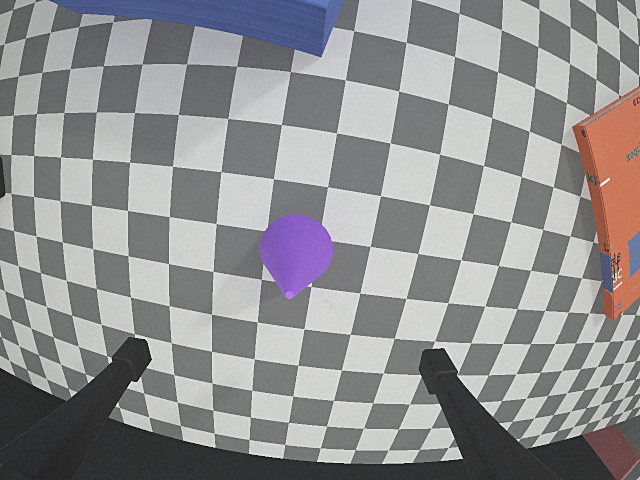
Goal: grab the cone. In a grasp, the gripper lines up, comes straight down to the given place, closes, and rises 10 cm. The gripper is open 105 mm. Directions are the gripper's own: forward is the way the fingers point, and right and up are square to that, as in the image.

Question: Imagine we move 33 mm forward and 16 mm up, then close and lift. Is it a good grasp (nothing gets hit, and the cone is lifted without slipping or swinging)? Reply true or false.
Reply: true

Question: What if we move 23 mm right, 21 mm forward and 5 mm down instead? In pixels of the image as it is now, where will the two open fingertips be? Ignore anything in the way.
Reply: (218, 338) and (451, 339)

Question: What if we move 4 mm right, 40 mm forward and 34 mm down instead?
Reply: (199, 360) and (395, 365)

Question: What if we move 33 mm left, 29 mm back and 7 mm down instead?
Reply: (55, 393) and (339, 435)

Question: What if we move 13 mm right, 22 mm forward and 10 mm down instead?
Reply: (198, 344) and (429, 348)

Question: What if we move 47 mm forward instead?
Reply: (187, 299) and (393, 305)

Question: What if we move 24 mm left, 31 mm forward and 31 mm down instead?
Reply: (147, 361) and (346, 375)
